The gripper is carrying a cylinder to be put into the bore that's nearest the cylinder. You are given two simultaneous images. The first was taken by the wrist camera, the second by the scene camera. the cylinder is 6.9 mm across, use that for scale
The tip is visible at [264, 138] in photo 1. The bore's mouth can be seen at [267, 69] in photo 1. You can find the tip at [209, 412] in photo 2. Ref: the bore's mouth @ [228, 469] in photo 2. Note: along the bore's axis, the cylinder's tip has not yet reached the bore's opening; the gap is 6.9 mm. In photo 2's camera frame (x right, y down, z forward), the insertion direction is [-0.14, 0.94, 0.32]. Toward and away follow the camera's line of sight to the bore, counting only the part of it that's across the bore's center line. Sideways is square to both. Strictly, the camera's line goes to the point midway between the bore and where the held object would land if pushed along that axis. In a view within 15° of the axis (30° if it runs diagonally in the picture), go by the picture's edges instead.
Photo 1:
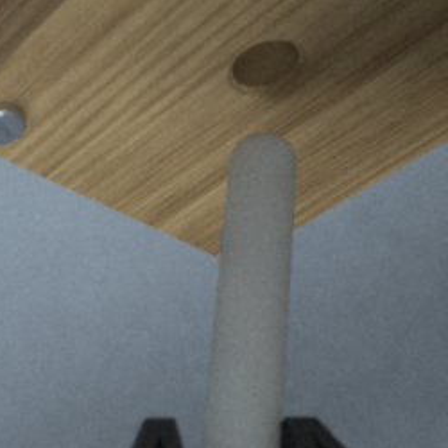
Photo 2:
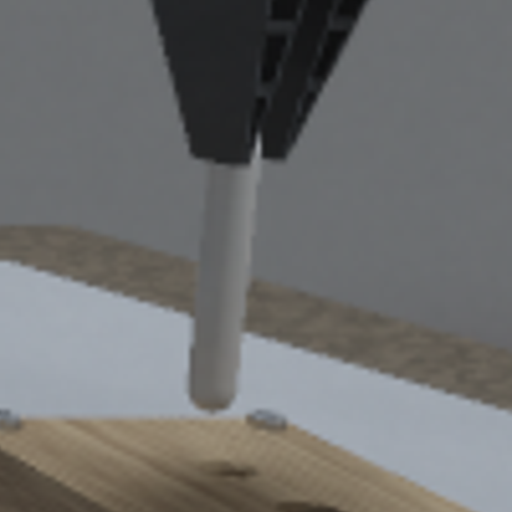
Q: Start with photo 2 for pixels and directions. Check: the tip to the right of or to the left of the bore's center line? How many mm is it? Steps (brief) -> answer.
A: Tip at [209, 412], bore at [228, 469]
Gap along the axis ≈ 6.9 mm
Pushed straight in, it lands at [203, 462]
Its miss has a component of 25.3 px to the left
Scale that way ≈ 7.35 px/mm
Offset = 25.3 / 7.35 = 3.4 mm
Answer: left, 3.4 mm
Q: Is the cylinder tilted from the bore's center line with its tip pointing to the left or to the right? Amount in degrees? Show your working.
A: Tip at [209, 412]
30 mm back along its center line: [230, 191]
If it were straight, that would be at [238, 191]
The difference has a component of 7.5 px to the left
At about 7.47 px/mm, that's 7.5 / 7.47 = 1.0 mm
Its rear end leans asin(1.0 / 30) = 2° that way, so its tip points to the right
Answer: right, 2°
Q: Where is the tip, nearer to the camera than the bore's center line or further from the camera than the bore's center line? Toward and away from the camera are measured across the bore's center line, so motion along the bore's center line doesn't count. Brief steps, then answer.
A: Photo 2: tip at [209, 412], bore at [228, 469]
Photo 1: tip at [264, 138], bore at [267, 69]
Let g be the gap along the axis, d the offset away from photo 2's camera, and s the offset to the right in photo 2
s ≈ -3.4 mm
In photo 2 it looks 7.2 mm out along the axis: 0.97 g + 0.23 d = 7.2
In photo 1 it looks -2.6 mm across the axis (right is positive): -0.99 d + 0.1 s = -2.6
Solving: g = 6.9 mm, d = 2.3 mm
Answer: further
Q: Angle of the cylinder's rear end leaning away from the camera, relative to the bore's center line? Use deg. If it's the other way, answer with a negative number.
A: 17
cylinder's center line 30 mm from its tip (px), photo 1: [244, 390]
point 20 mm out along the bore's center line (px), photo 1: [317, 208]
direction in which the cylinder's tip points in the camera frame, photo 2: [-0.10, 1.00, 0.03]
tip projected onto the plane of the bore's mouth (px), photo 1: [250, 94]
